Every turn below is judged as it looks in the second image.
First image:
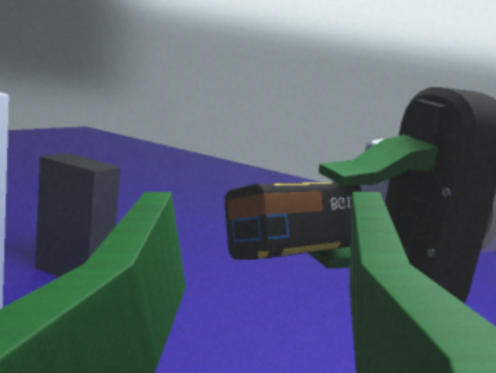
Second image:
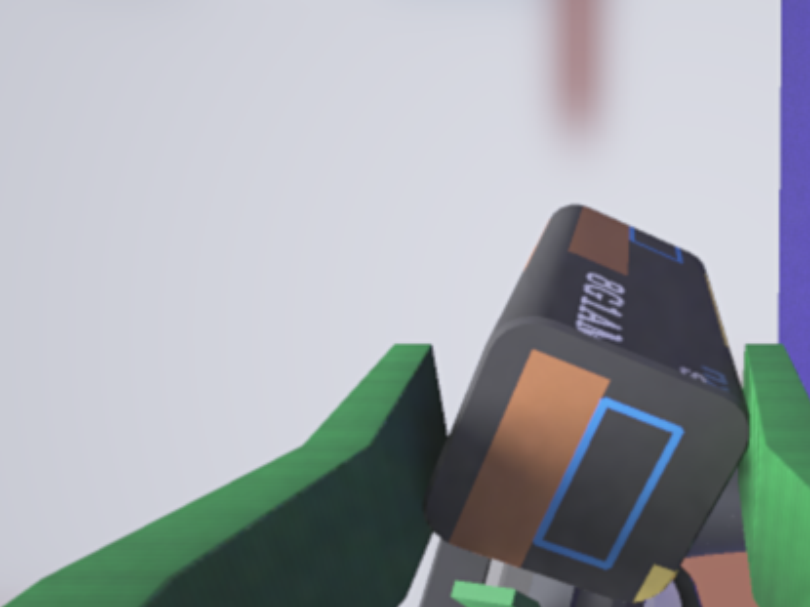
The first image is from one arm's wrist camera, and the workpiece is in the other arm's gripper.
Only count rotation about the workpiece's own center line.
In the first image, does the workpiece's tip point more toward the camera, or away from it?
toward
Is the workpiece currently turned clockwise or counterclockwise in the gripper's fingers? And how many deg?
25° clockwise
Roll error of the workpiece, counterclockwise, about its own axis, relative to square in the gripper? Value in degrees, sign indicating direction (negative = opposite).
-25
